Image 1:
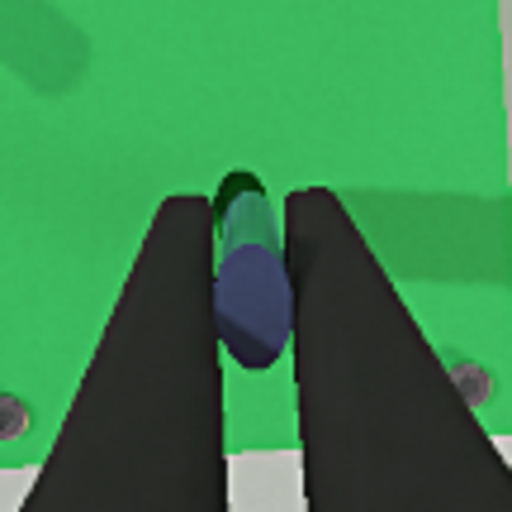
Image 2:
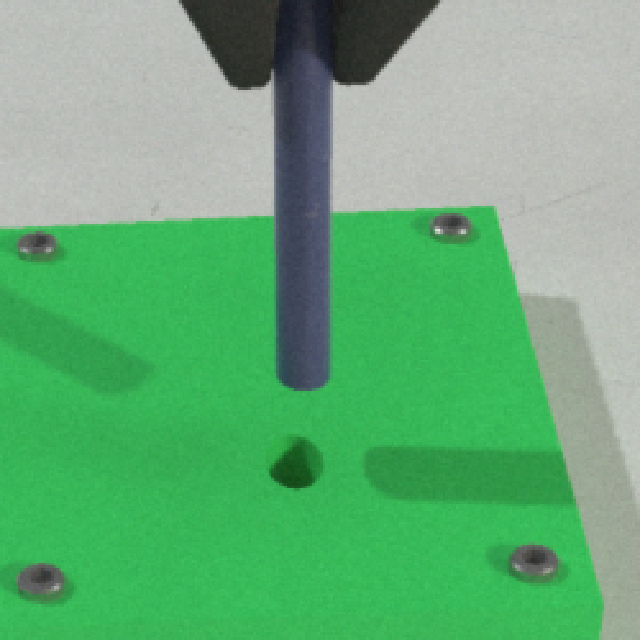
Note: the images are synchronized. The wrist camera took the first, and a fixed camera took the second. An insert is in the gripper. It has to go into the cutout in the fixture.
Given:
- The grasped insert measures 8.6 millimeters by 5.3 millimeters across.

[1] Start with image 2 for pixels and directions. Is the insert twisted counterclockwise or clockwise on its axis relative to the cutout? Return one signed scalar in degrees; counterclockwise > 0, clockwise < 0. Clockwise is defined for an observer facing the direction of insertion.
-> -1
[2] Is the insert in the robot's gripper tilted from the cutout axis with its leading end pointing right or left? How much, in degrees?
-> right, 2°
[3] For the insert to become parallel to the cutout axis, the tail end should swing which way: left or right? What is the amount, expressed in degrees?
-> right, 2°
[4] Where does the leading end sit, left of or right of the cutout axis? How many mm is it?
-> right, 1 mm
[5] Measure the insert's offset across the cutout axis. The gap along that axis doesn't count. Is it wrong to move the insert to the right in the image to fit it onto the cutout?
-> Yes
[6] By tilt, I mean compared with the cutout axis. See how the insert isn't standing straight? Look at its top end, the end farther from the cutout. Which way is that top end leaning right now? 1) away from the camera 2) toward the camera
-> 1
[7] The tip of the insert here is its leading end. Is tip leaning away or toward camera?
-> toward
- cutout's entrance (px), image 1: (242, 214)
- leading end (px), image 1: (251, 238)
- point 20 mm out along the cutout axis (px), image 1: (247, 277)
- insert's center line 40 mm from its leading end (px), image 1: (253, 296)
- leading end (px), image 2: (303, 372)
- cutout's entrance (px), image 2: (294, 461)
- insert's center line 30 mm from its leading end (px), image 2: (302, 59)
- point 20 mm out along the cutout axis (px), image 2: (299, 284)
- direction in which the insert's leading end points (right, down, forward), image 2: [0.07, 0.86, 0.51]
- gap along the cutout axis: 10 mm
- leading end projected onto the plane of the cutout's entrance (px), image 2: (300, 458)
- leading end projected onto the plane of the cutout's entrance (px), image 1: (248, 209)
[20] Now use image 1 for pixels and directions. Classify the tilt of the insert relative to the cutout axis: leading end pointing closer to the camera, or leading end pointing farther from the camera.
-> farther
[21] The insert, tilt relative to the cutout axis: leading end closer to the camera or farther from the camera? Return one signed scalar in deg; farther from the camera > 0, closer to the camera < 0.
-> 10
